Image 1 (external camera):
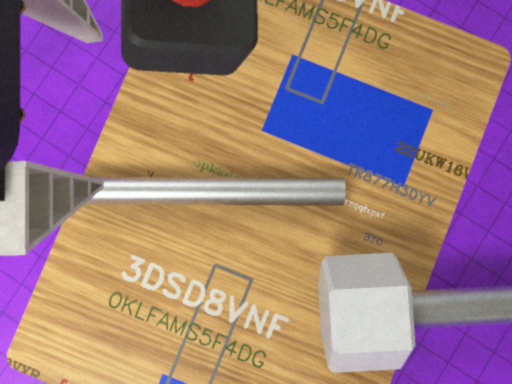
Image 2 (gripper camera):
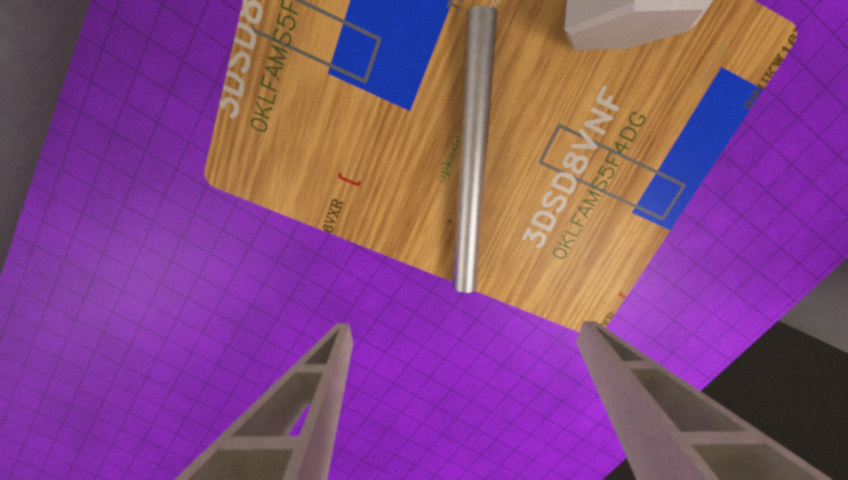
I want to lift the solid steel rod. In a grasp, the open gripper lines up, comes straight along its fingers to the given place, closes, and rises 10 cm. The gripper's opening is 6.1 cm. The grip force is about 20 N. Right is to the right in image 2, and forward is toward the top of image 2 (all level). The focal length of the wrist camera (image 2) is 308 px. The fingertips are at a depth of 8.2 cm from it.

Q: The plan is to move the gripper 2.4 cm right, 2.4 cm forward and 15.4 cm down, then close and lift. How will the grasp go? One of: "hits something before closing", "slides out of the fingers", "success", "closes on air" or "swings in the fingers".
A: success

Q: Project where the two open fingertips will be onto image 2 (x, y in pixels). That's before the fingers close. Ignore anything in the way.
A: (429, 185) and (512, 184)
